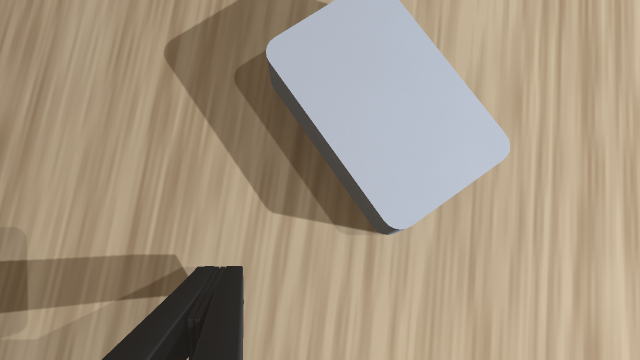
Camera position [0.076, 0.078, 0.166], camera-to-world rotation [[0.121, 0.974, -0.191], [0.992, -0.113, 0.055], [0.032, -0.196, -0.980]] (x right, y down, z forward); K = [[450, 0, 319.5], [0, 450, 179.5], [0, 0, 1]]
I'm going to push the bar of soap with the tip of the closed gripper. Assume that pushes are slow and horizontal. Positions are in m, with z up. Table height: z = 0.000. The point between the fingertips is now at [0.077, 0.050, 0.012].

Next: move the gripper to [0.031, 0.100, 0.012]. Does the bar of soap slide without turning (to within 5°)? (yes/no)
yes

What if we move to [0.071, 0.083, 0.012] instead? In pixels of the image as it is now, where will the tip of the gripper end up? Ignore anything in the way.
[317, 254]
